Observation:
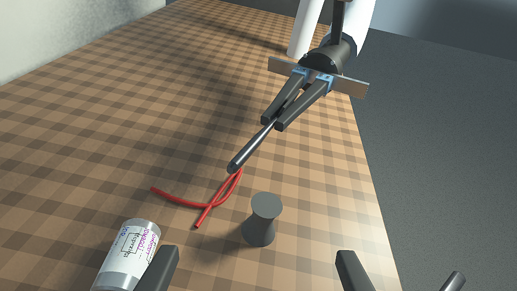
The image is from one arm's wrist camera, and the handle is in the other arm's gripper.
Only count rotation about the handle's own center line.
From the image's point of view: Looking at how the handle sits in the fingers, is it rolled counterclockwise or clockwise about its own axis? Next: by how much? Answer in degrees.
Clockwise, 20 degrees
